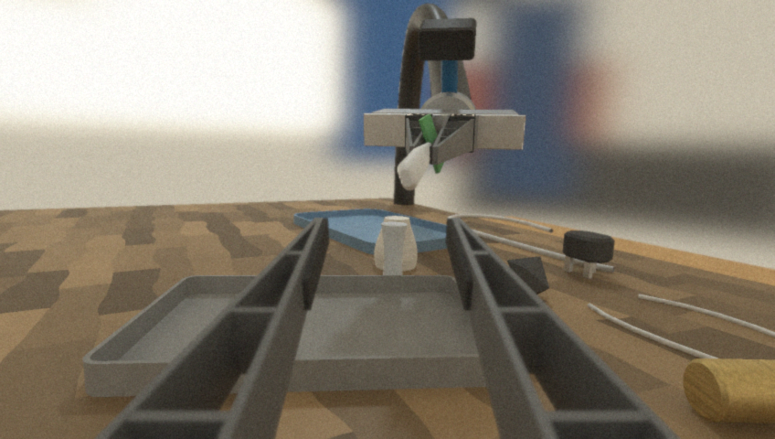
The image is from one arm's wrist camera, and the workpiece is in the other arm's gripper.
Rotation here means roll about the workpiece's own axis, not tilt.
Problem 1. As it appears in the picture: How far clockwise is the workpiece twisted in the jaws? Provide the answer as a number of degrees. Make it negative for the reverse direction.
-19.3

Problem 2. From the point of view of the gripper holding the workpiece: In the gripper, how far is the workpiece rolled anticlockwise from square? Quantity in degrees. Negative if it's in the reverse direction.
-19.3

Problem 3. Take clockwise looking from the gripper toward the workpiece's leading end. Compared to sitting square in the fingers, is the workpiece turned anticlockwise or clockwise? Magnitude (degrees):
19.3 deg clockwise
